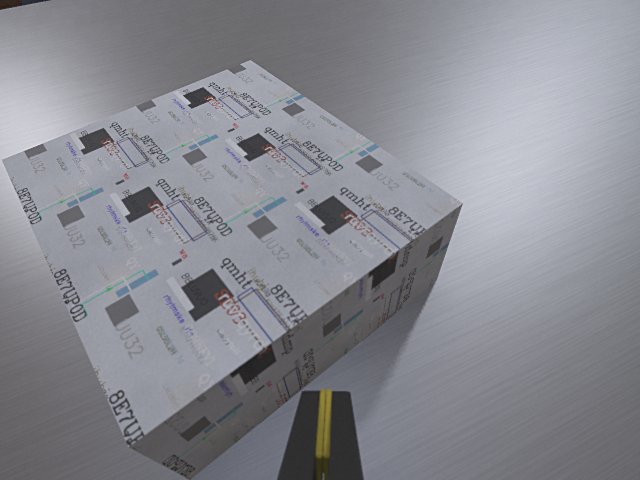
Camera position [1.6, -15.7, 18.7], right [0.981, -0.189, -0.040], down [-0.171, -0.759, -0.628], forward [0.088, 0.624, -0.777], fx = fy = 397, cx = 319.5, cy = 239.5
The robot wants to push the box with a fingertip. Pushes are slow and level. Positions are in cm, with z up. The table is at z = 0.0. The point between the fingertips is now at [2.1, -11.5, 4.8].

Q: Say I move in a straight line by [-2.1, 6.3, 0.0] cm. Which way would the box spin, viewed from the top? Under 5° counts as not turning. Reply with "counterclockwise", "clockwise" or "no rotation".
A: no rotation

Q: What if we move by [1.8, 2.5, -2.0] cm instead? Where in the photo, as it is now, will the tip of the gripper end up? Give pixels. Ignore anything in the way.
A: [356, 346]

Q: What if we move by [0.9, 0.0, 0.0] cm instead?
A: [353, 394]

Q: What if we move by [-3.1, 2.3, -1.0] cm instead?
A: [235, 364]

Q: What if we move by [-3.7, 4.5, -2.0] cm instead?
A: [225, 328]

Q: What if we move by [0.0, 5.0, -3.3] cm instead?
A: [307, 316]

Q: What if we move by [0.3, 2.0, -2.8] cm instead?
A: [325, 372]

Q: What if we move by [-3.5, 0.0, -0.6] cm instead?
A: [227, 426]

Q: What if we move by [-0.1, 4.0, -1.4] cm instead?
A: [306, 316]
